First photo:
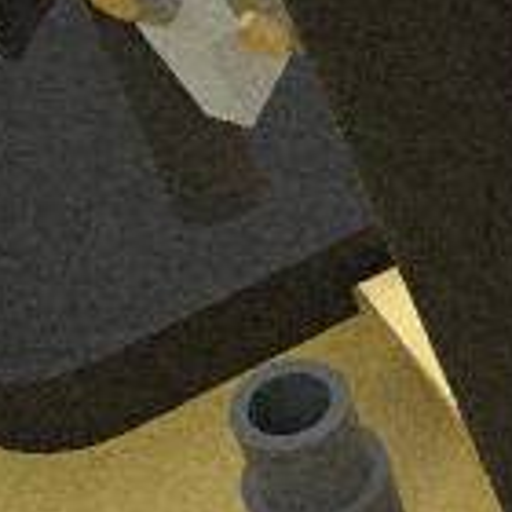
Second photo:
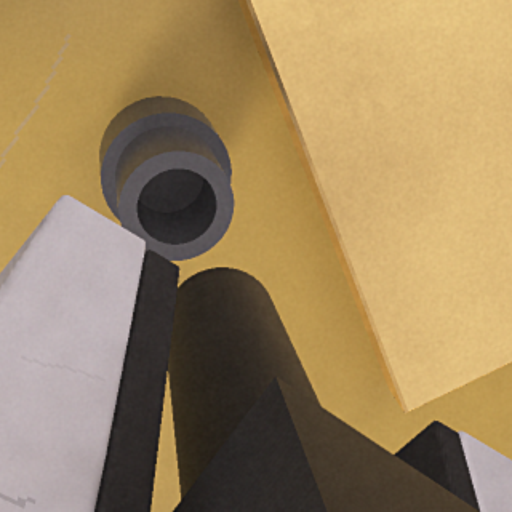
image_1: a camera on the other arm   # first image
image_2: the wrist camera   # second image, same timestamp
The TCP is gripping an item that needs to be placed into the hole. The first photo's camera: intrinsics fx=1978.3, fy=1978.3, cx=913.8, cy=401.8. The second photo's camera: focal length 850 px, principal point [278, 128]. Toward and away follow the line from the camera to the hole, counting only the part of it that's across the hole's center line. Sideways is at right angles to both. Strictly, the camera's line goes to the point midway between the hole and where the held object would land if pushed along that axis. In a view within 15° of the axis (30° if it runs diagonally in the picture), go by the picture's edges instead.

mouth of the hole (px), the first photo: [289, 403]
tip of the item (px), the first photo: [218, 195]
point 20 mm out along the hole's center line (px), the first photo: [250, 294]
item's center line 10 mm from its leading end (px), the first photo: [189, 124]
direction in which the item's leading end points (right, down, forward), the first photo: [0.06, 0.70, 0.72]
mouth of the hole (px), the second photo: [177, 206]
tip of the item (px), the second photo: [219, 320]
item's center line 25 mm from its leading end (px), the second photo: [260, 469]
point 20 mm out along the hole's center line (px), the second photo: [196, 265]
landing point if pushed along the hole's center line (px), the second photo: [179, 200]
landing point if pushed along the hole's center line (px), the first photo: [291, 398]
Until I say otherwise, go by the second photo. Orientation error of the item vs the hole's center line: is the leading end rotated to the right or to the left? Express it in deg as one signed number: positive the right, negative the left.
1.3
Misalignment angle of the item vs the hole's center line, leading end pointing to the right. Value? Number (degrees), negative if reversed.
1.3
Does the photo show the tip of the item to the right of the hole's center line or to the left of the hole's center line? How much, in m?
right, 0.0005 m
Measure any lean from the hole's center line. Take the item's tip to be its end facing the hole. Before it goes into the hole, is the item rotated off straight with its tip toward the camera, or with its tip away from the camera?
It's rotated with its tip away from the camera.
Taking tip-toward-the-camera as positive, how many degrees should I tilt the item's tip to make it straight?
5.2 degrees
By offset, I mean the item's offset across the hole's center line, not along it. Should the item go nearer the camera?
No
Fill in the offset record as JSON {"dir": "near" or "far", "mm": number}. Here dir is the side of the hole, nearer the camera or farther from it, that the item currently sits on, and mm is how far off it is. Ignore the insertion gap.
{"dir": "near", "mm": 0.7}
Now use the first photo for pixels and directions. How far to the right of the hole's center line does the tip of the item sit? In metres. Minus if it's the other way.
0.0004
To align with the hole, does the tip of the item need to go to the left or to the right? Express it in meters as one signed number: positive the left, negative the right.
0.0004
